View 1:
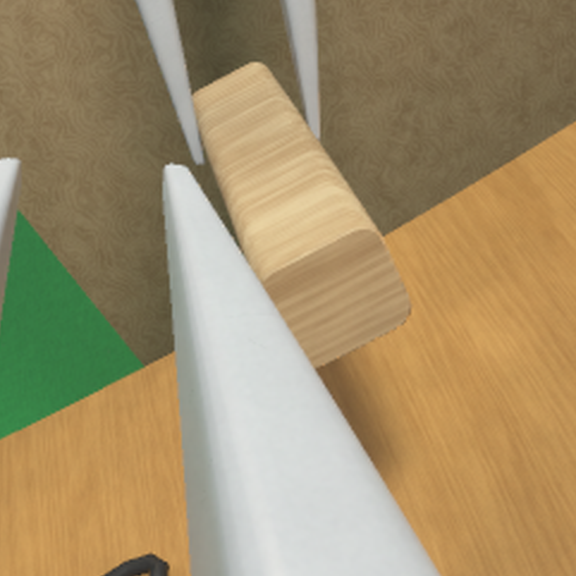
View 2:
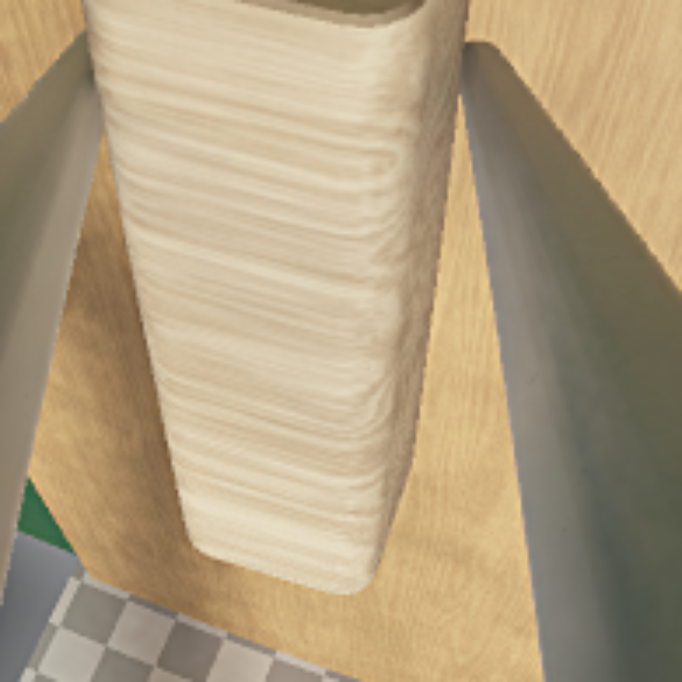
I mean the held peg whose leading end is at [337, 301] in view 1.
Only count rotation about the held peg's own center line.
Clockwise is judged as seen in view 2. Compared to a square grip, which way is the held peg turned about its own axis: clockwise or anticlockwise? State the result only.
clockwise
